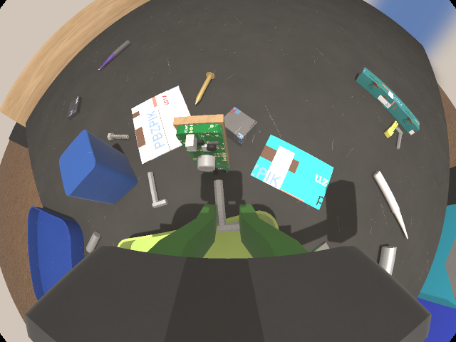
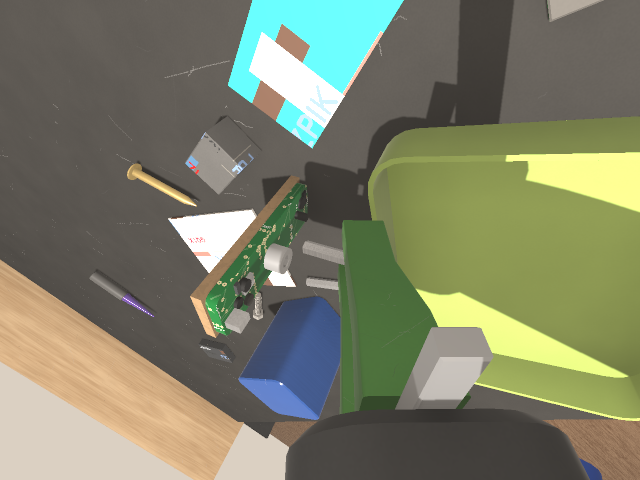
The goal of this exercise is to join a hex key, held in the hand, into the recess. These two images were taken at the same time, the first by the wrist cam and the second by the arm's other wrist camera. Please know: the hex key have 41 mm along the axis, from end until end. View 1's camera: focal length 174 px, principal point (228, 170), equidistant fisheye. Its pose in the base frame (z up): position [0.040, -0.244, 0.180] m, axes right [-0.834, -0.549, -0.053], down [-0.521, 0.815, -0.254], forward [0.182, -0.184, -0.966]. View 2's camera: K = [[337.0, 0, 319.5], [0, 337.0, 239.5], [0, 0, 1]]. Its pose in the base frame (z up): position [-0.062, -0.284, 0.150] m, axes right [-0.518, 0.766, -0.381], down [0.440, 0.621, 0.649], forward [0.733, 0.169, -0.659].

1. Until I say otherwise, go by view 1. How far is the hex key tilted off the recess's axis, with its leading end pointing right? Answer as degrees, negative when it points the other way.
-5
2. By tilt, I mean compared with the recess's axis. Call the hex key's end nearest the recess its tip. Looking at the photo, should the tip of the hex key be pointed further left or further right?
It should be pointed further right.
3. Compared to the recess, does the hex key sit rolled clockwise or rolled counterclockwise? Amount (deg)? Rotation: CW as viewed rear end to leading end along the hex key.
clockwise, 3°
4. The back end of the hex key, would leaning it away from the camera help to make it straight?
Yes
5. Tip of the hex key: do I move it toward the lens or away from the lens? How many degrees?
Toward the lens, 4°
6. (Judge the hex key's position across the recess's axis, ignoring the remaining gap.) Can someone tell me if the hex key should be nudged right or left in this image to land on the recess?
It should be nudged left.
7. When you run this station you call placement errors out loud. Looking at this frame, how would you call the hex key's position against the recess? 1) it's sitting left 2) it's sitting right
2
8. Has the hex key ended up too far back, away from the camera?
Yes
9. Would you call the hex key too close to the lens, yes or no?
No
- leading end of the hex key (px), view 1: (218, 180)
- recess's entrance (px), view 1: (206, 169)
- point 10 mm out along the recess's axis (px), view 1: (205, 181)
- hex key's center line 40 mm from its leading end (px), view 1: (222, 230)
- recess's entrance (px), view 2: (286, 261)
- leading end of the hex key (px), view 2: (304, 246)
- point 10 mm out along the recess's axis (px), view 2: (304, 267)
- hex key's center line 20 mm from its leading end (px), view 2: (341, 257)
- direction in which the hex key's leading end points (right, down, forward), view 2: [-0.90, -0.24, 0.36]
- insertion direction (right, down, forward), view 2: [-0.92, -0.28, 0.26]
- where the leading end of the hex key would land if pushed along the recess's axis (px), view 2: (290, 242)
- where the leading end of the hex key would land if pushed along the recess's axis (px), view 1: (218, 170)
